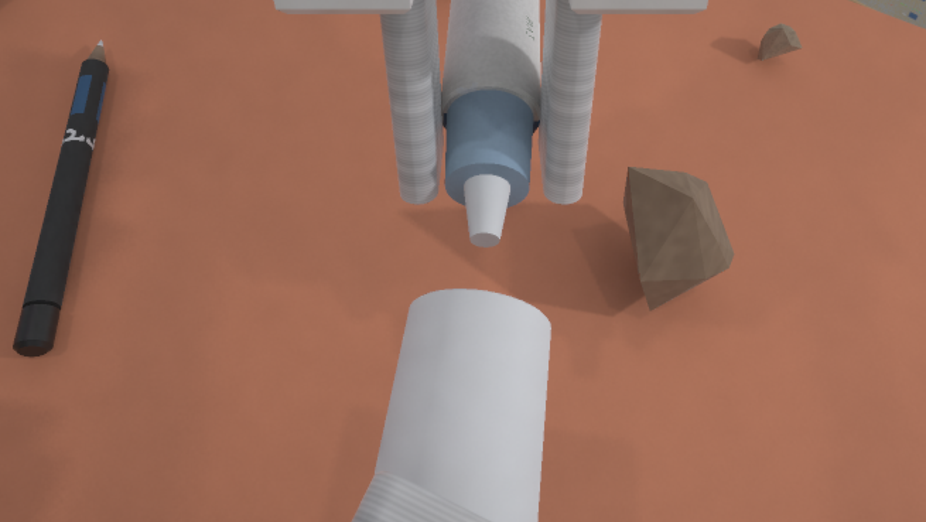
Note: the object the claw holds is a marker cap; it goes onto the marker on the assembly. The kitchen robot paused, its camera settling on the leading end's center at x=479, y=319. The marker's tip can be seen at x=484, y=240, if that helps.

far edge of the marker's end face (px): x=484, y=247
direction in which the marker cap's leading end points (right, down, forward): [0.12, -0.81, 0.57]
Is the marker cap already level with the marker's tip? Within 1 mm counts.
no
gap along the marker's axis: 12.7 mm
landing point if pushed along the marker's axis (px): x=483, y=241
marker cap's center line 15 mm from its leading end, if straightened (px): x=474, y=429
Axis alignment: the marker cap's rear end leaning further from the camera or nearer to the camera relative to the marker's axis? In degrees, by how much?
0.4 deg nearer
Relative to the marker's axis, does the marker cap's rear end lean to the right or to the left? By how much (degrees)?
5.2 deg left
